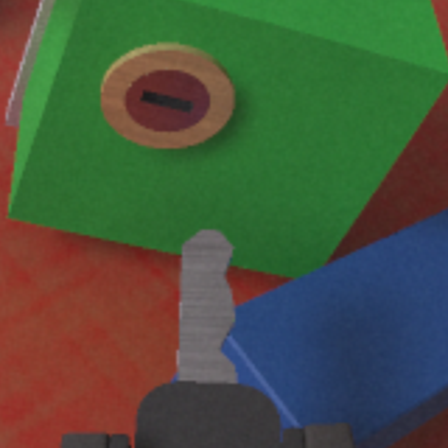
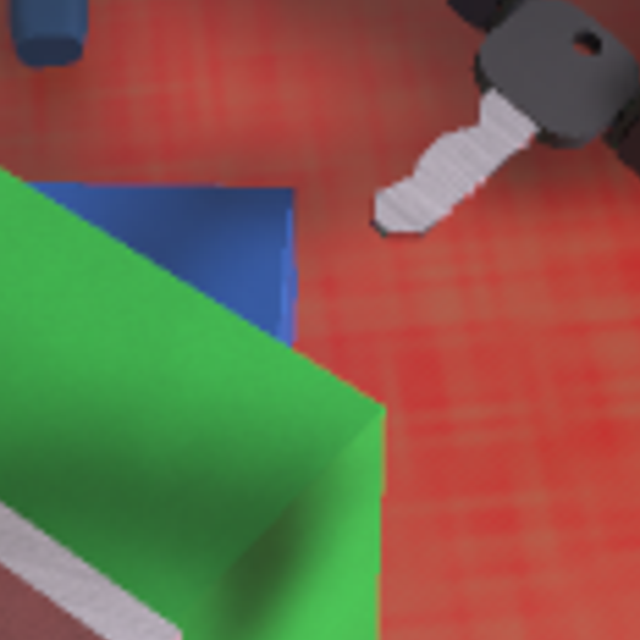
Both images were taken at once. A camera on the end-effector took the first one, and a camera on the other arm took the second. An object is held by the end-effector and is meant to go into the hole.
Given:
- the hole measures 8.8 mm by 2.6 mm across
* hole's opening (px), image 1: [167, 101]
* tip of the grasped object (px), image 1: [209, 234]
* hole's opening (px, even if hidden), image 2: [258, 421]
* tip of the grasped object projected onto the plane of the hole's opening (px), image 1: [204, 97]
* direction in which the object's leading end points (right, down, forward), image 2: [-0.67, 0.63, -0.40]
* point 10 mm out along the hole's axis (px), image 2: [314, 366]
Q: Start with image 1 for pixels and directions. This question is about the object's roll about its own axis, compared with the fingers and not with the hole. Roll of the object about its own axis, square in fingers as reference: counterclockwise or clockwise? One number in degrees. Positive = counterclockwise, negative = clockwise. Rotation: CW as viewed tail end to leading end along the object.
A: -5
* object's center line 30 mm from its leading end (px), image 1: [208, 415]
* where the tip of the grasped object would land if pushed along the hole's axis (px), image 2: [220, 382]
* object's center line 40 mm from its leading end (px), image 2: [580, 52]
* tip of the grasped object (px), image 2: [379, 229]
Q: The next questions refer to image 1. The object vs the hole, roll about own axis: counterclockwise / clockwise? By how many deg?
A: counterclockwise, 16 deg
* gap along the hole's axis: 29 mm
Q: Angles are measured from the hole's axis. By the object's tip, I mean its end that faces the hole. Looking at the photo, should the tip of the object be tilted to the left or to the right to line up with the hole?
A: To the left.
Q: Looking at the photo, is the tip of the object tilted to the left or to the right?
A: To the right.
